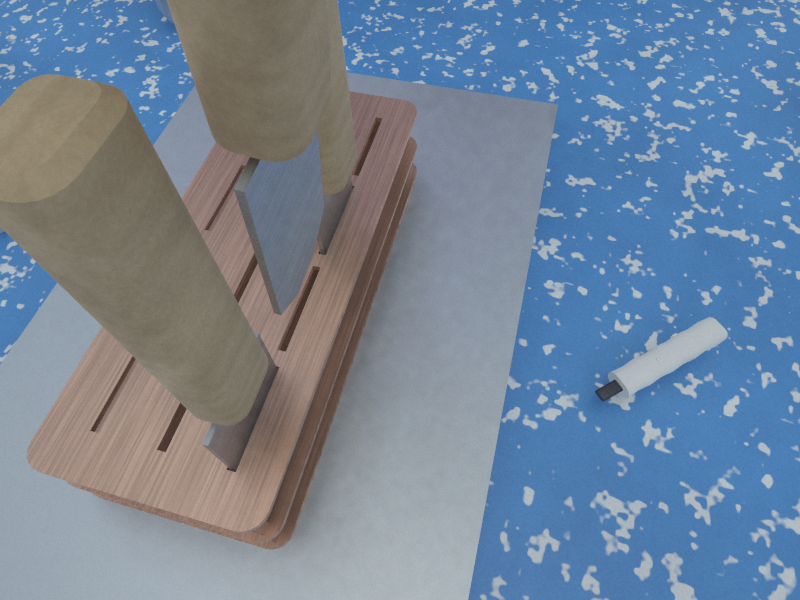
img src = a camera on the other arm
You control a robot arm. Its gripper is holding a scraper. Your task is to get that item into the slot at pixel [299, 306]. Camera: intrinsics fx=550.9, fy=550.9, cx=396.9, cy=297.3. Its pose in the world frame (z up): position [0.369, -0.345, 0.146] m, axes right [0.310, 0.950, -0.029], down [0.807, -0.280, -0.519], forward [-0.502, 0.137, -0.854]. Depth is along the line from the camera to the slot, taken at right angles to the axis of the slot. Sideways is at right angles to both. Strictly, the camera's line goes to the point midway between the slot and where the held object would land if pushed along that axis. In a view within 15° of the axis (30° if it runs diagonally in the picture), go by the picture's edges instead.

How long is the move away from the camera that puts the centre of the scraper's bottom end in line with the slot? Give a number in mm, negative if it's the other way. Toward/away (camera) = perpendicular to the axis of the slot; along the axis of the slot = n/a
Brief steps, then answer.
Bottom at (303, 275), slot at (299, 306)
Gap along the axis ≈ 30.3 mm
Pushed straight in, it lands at (323, 337)
Its miss has a component of 36.7 px nearer to the camera
Scale that way ≈ 3.14 px/mm
Offset = 36.7 / 3.14 = 11.7 mm
Answer: 11.7
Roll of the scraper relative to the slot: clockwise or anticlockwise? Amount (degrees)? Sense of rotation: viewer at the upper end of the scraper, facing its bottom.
0°
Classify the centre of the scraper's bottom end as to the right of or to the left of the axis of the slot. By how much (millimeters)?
Right, 3.3 mm
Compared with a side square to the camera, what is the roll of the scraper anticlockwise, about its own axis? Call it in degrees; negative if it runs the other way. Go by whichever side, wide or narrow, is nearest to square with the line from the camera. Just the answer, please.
-28
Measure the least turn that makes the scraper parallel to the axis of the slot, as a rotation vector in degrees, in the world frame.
[4, -7, 0]
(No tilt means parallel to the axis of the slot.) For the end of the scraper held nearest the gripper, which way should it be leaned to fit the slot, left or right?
left
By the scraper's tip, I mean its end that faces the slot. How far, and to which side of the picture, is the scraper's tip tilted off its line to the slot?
3° to the left
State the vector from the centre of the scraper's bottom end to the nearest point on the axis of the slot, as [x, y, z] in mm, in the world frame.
[-11.5, -3.8, 0.0]
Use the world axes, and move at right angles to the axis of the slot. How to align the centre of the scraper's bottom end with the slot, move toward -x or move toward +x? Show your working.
Move to the right ≈ -3.3 mm, along [-0.05, 1.00, 0.00]
Move further from the camera ≈ 11.7 mm, along [-1.00, -0.05, 0.00]
x: -3.3 × -0.05 + 11.7 × -1.0 = -11.5 mm
Answer: -x
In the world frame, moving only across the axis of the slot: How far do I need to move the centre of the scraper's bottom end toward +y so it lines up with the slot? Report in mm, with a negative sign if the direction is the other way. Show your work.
Move to the right ≈ -3.3 mm, along [-0.05, 1.00, 0.00]
Move further from the camera ≈ 11.7 mm, along [-1.00, -0.05, 0.00]
y: -3.3 × 1.0 + 11.7 × -0.05 = -3.9 mm
Answer: -3.9
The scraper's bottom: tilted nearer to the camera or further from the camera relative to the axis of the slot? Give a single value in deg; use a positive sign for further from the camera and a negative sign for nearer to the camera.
7
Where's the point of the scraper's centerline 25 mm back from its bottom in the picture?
(292, 211)
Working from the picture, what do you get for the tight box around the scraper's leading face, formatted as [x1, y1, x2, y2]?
[294, 257, 312, 294]
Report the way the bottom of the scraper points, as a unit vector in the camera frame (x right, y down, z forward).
[-0.07, 0.43, 0.90]
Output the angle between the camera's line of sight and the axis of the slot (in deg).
32°
